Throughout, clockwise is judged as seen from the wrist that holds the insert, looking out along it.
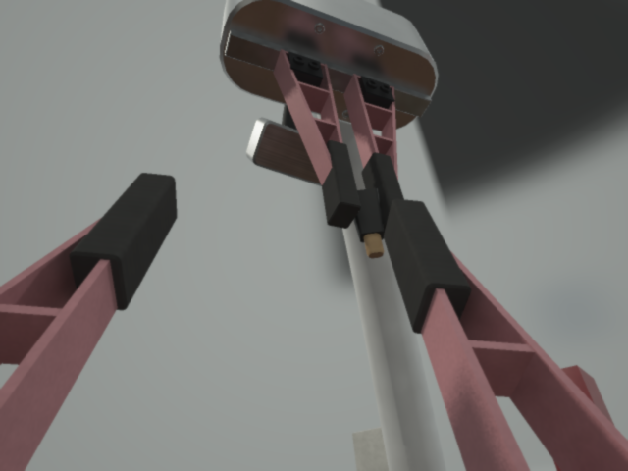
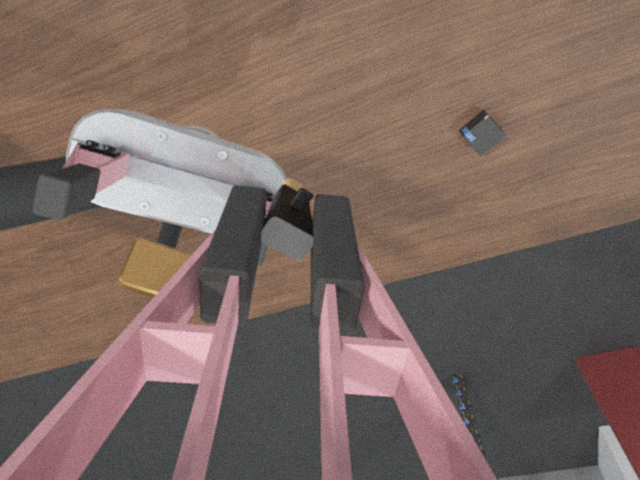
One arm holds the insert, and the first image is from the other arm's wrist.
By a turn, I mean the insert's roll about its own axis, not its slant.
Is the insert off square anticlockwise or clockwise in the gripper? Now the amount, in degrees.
Clockwise, 27°
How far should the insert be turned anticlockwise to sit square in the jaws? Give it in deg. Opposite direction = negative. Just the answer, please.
27
